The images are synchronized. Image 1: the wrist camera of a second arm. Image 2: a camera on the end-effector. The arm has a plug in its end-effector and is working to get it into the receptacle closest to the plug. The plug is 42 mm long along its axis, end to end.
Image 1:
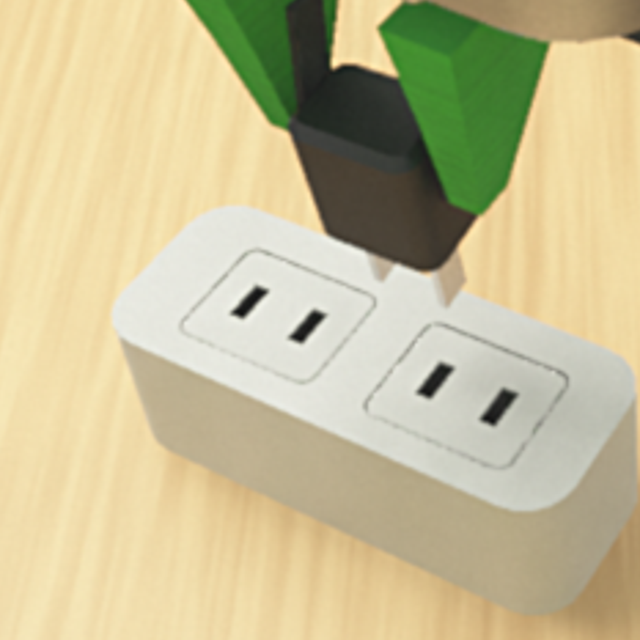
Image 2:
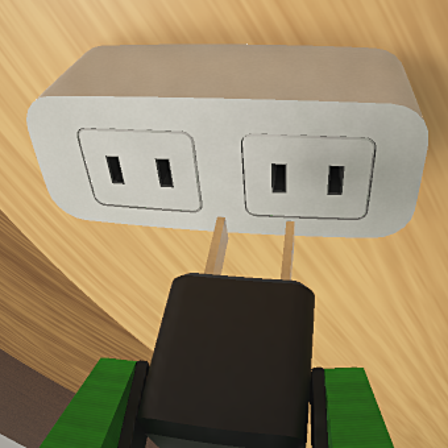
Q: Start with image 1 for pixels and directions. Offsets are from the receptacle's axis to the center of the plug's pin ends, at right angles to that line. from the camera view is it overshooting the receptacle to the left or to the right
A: to the left
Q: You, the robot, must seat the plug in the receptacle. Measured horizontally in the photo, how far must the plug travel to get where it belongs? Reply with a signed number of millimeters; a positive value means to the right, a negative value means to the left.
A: +5 mm
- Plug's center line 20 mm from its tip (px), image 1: (398,205)
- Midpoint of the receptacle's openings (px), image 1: (467,393)
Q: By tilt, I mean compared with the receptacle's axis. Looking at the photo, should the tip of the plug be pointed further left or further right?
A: It should be pointed further left.
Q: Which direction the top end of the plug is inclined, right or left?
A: It is inclined to the left.
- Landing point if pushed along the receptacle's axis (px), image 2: (267,166)
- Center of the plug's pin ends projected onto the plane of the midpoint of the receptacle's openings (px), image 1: (433,361)
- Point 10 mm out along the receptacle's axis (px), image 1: (462,355)
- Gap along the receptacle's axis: 20 mm
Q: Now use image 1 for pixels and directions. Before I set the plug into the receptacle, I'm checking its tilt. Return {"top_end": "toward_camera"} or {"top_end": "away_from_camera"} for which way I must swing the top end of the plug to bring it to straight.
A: {"top_end": "away_from_camera"}
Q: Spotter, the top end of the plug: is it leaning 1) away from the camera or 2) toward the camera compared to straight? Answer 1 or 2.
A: 2
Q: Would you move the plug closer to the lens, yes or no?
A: Yes
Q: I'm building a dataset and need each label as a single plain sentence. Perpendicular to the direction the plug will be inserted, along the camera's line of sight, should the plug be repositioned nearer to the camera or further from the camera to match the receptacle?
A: It should be repositioned nearer to the camera.
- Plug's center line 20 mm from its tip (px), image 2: (242,322)
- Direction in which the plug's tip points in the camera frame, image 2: [0.09, -0.62, 0.78]
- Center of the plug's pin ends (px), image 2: (256,228)
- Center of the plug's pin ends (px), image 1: (421,282)
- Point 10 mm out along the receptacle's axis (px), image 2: (306,208)
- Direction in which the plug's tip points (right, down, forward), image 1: [0.10, 0.60, 0.79]
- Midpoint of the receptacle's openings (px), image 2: (307,179)
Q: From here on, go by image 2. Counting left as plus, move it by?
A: -9 mm
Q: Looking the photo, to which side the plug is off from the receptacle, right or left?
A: Left
